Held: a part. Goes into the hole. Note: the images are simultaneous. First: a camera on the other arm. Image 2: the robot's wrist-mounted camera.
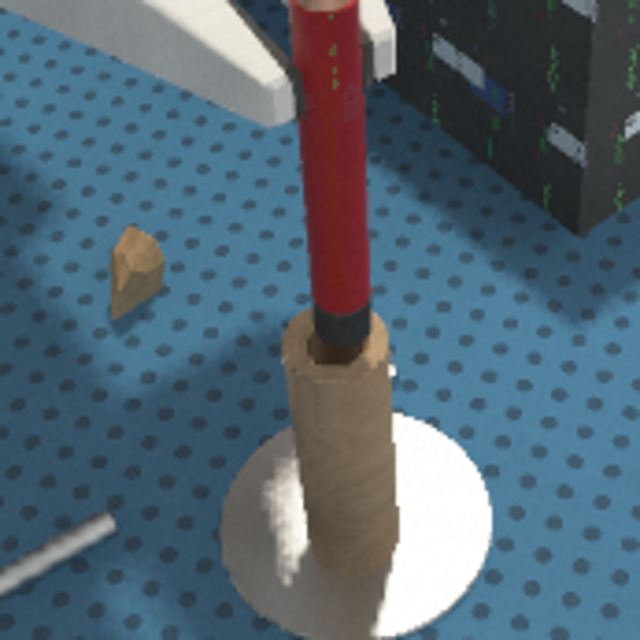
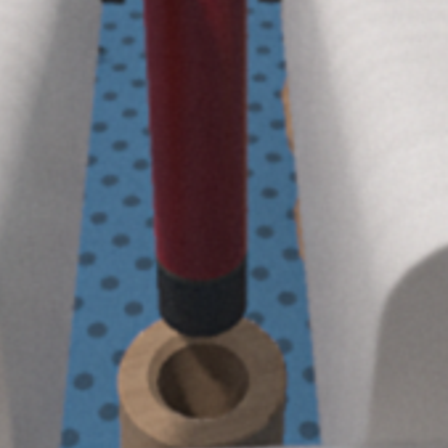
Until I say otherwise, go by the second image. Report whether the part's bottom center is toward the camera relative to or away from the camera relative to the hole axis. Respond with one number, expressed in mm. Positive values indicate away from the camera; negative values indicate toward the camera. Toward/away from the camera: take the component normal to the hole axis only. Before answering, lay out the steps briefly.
The second image: bottom at [203, 307], hole at [203, 373]
The first image: bottom at [343, 328], hole at [335, 340]
Let g be the gap along the axis, d the offset away from the second image's camera, and s the offset to the right in the second image
s ≈ -0.1 mm
In the second image it looks 8.6 mm out along the axis: 0.64 g + 0.77 d = 8.6
In the first image it looks 2.3 mm out along the axis: 0.64 g - 0.69 d - 0.34 s = 2.3
Solving: g = 8.2 mm, d = 4.3 mm
Answer: 4.3
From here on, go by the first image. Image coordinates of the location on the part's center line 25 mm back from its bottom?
[338, 248]
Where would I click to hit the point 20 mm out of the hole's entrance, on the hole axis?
[329, 279]
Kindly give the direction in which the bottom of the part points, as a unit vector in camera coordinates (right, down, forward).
[0.00, 0.69, 0.73]
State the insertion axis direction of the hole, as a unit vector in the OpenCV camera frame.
[0.02, 0.68, 0.73]
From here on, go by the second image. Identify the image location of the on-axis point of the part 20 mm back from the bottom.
[200, 199]
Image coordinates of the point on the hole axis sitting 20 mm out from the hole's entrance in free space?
[204, 269]
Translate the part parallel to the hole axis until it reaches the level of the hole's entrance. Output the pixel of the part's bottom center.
[202, 348]
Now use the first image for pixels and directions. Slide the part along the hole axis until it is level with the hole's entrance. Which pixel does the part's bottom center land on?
[345, 352]
